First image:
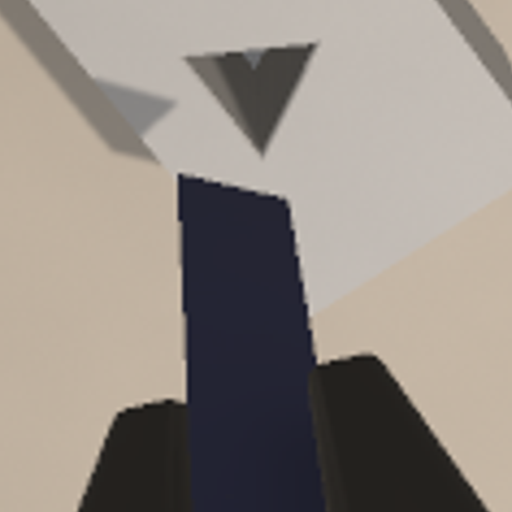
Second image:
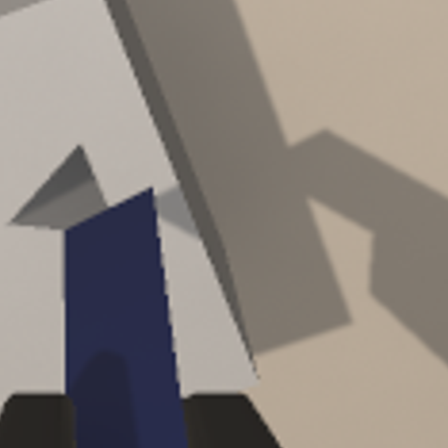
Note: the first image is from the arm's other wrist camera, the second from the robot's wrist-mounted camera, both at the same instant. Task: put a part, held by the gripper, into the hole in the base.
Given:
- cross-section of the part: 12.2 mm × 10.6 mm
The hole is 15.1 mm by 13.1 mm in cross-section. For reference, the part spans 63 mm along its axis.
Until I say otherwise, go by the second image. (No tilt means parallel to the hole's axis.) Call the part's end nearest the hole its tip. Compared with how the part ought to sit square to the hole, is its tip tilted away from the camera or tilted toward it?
Away from the camera
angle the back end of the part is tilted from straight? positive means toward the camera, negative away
+1.6°
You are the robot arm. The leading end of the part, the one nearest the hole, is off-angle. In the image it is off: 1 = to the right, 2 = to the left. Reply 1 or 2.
1
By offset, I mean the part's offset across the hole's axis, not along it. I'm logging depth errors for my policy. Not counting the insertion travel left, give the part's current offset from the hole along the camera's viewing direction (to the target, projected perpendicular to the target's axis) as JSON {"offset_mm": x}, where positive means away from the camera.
{"offset_mm": -5.5}
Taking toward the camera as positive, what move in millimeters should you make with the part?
-5.5 mm
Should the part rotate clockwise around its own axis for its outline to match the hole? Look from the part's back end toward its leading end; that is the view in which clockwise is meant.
No
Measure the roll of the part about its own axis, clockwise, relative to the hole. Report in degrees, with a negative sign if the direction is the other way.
21.7
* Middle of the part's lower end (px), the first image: (223, 213)
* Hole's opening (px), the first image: (253, 87)
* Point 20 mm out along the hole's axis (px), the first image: (258, 158)
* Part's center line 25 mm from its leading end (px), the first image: (235, 334)
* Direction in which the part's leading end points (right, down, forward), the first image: [-0.01, -0.36, 0.93]
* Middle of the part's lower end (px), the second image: (121, 230)
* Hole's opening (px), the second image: (70, 203)
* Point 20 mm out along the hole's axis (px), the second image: (77, 284)
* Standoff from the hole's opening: 17.9 mm
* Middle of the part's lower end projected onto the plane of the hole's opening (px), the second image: (111, 161)
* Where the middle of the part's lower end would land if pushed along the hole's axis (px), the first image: (222, 146)
